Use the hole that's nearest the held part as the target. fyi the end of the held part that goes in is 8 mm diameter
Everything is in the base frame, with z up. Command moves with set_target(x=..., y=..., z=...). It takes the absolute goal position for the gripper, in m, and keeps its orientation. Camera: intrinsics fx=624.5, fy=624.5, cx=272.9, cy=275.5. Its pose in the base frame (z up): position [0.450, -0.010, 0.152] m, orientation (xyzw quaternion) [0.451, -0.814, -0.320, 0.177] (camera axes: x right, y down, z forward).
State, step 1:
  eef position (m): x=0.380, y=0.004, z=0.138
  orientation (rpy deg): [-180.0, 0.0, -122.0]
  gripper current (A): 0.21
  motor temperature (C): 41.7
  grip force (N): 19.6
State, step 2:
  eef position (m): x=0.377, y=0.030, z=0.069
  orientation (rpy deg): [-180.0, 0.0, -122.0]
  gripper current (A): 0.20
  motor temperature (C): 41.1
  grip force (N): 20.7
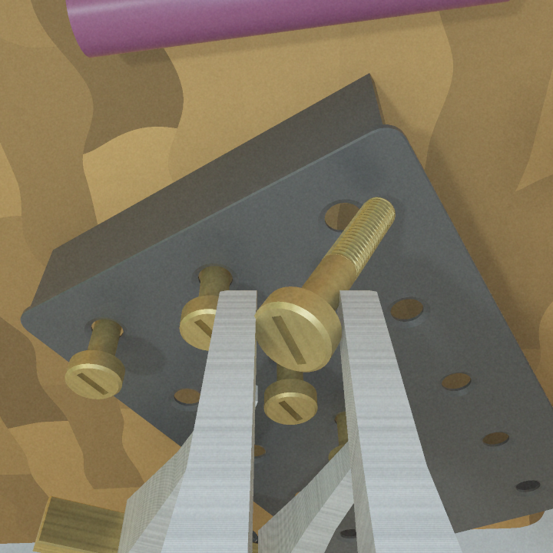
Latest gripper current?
0.20 A

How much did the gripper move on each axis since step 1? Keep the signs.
x=-0.003, y=0.026, z=-0.069

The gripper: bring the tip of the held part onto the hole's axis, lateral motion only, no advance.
set_target(x=0.374, y=0.040, z=0.069)
